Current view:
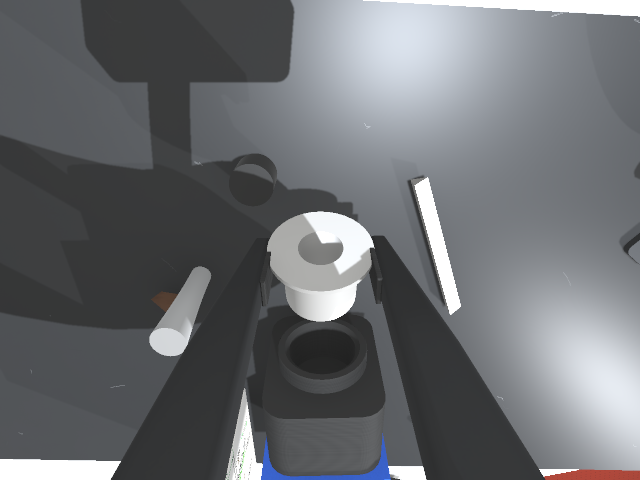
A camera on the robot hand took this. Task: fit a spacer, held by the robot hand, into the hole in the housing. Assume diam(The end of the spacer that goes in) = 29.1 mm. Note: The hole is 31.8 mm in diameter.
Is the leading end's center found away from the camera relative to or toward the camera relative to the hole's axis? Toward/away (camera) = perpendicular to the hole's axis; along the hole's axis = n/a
toward
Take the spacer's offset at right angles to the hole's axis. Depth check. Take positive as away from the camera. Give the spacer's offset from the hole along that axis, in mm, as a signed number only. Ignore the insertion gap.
-7.7
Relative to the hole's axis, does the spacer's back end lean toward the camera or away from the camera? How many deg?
toward, 19°
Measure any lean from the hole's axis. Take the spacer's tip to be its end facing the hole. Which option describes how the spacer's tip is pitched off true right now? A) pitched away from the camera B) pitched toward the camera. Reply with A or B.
A
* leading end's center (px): (320, 291)
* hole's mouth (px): (322, 345)
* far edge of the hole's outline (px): (321, 323)
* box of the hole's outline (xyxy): [289, 323, 355, 370]
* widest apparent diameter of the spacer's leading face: 70 px
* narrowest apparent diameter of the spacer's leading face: 57 px
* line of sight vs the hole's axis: 47°
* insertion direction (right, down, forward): [0.02, 0.89, 0.45]
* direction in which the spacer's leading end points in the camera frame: [0.00, 0.70, 0.72]
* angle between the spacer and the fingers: 71°
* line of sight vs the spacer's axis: 36°
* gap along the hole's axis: 36.7 mm
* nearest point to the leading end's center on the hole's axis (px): (320, 280)
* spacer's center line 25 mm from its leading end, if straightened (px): (319, 237)
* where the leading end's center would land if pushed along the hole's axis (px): (322, 357)
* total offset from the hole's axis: 7.7 mm
